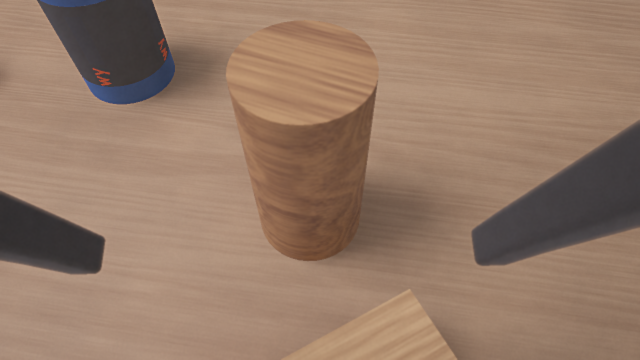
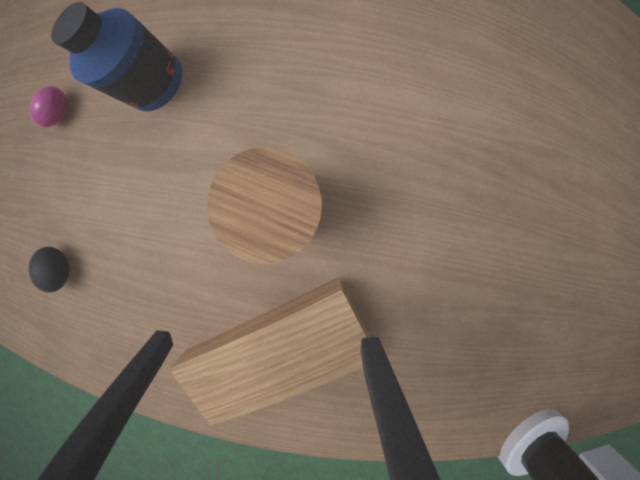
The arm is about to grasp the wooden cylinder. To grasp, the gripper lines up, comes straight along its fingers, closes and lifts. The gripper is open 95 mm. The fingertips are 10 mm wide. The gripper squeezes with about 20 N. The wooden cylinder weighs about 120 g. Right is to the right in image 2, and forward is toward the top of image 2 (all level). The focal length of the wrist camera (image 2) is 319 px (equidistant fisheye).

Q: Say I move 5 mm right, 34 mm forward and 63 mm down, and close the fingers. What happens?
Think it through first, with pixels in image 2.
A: Open fingertips: [214, 254] and [358, 254]
Their height above the table: 34 mm
Way in: clear.
Between the pads: nothing. They close 2 mm to the side of it.
Answer: The fingers miss it, and close on air.

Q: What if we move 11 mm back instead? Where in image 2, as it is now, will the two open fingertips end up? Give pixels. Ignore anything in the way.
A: [175, 357] and [359, 365]

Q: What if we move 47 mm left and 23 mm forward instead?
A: [95, 291] and [259, 300]

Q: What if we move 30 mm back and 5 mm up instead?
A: [177, 392] and [358, 401]

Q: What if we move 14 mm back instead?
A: [175, 362] and [359, 370]

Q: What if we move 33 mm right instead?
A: [233, 344] and [427, 342]

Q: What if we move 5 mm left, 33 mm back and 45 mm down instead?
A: [199, 356] and [341, 361]

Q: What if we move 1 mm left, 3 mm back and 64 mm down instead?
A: [210, 307] and [347, 309]

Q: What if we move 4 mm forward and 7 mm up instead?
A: [165, 336] and [362, 343]
